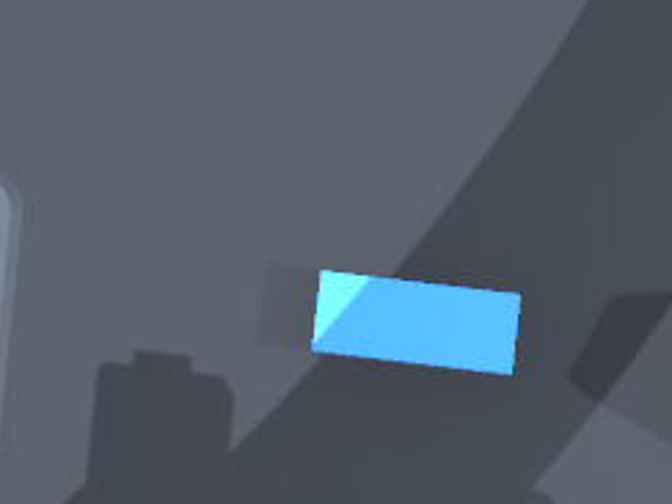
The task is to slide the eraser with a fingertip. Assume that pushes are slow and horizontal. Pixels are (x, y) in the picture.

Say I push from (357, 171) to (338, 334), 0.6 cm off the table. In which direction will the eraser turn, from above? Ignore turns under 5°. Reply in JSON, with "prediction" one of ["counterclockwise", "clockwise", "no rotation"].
{"prediction": "counterclockwise"}
